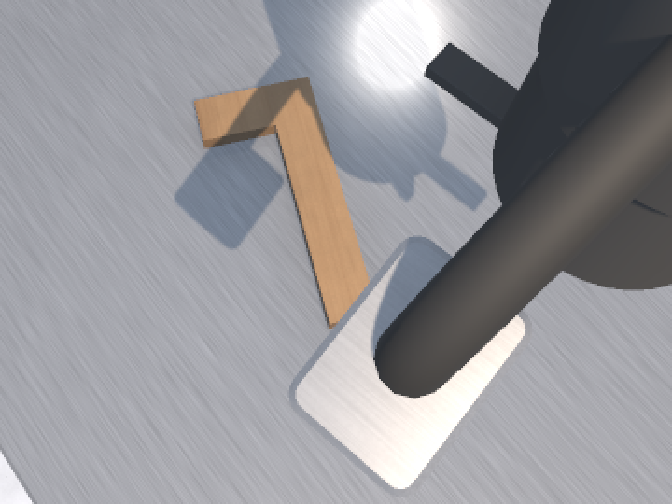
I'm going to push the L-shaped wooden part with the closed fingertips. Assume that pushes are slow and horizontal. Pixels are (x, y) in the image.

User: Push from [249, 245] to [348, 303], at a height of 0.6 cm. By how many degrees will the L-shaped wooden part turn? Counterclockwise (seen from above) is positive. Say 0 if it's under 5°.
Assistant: 9
